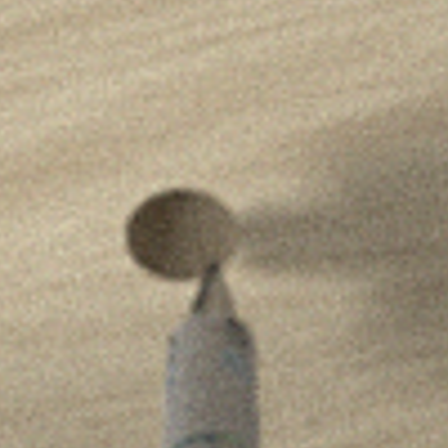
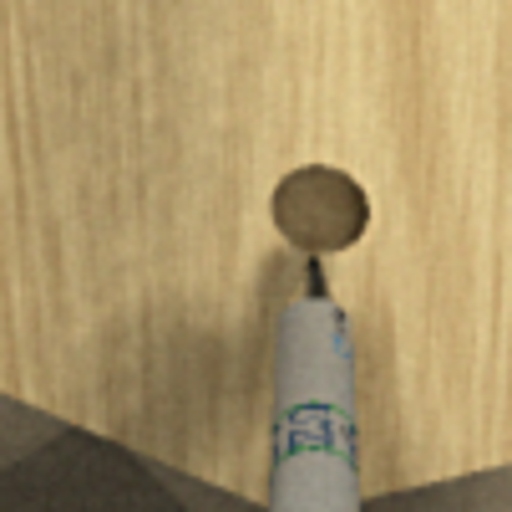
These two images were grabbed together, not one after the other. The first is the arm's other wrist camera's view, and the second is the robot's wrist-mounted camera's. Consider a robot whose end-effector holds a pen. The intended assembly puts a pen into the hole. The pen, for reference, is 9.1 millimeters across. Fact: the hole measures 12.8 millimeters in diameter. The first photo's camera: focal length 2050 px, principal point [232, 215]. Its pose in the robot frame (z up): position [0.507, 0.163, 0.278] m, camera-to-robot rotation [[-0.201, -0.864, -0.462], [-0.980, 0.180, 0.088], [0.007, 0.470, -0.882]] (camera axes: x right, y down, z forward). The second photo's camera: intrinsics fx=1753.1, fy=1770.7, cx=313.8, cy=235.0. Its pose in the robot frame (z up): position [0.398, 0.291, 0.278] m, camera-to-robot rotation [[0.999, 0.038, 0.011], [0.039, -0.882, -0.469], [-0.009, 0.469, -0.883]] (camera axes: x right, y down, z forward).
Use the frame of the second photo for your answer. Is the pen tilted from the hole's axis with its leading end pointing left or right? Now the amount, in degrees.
Left, 7 deg
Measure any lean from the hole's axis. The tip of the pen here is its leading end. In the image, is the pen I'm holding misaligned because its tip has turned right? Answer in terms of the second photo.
No
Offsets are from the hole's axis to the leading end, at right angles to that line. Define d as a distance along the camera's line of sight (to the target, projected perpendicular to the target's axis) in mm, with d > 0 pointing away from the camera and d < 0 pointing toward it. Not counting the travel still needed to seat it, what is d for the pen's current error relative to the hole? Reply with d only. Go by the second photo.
3.4
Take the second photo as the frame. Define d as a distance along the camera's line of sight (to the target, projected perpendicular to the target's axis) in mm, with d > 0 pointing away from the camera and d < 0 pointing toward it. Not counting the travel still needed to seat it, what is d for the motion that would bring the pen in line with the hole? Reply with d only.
-3.4
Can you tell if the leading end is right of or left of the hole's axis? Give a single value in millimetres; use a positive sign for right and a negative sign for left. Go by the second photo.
0.9
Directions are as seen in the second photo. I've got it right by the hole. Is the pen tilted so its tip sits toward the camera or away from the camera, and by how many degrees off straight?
Tip away from the camera, 2°
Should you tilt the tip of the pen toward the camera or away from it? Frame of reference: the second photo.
toward
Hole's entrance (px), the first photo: [181, 235]
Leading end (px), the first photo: [213, 264]
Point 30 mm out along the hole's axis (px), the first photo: [185, 410]
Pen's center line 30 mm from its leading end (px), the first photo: [211, 417]
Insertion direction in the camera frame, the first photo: [-0.03, -0.57, 0.82]
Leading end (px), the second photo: [314, 259]
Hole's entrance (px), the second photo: [319, 209]
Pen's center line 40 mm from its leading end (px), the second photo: [314, 442]
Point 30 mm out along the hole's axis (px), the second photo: [287, 331]
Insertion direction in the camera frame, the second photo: [0.12, -0.46, 0.88]
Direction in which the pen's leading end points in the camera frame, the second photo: [0.00, -0.46, 0.89]
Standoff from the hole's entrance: 6.7 mm
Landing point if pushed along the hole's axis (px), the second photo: [320, 234]
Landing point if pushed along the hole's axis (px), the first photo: [212, 228]
